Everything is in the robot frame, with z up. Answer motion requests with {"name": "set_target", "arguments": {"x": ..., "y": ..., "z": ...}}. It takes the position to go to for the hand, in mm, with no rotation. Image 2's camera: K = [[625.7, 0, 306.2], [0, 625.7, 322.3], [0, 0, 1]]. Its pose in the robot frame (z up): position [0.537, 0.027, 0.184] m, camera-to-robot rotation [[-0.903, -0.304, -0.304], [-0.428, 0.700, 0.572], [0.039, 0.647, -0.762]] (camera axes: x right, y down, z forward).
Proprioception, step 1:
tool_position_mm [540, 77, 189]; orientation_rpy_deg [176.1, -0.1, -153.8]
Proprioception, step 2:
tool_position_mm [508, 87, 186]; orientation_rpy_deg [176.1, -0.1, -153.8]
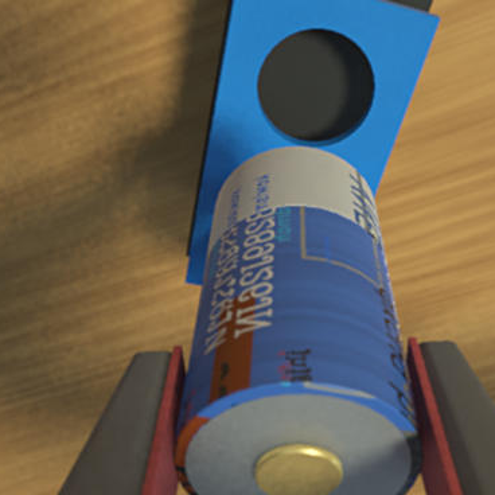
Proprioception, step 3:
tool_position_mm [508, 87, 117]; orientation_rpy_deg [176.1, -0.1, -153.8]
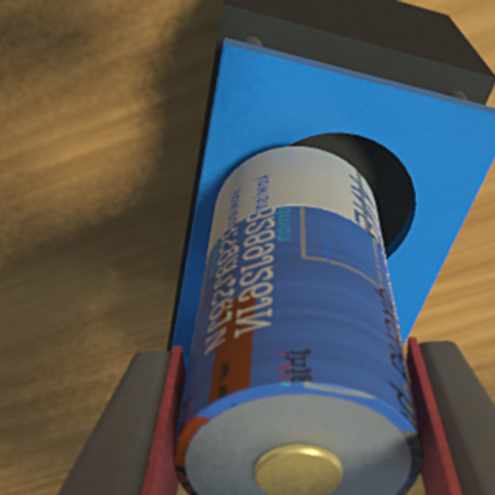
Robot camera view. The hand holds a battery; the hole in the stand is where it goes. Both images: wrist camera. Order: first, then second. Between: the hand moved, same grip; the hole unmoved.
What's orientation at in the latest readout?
[176.1, -0.1, -153.8]
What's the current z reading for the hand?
117
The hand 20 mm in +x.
{"name": "set_target", "arguments": {"x": 528, "y": 87, "z": 117}}
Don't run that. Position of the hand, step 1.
[540, 77, 189]
